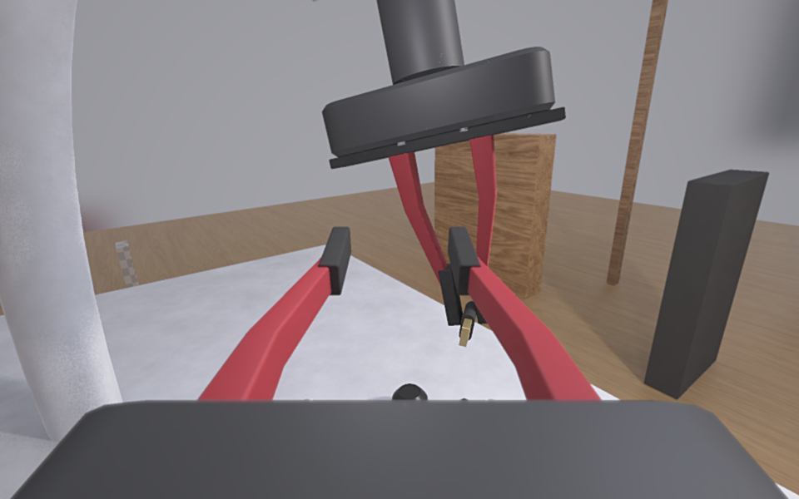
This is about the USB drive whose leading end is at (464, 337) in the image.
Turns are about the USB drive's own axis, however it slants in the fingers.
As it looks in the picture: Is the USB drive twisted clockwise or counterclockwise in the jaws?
clockwise

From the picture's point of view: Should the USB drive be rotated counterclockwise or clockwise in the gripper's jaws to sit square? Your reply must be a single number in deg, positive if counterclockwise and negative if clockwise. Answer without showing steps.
18.8

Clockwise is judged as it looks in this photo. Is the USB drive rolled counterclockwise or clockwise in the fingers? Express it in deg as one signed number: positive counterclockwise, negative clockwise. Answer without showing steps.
-18.8

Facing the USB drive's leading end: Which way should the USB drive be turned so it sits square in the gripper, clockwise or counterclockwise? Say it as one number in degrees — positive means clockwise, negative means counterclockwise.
-18.8
